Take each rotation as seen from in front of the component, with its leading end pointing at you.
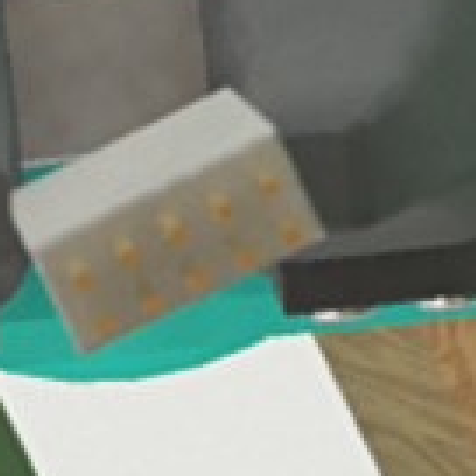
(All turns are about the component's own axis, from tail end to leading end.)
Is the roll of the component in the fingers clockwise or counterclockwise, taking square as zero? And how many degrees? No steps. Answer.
counterclockwise, 19°

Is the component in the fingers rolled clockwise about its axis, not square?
no
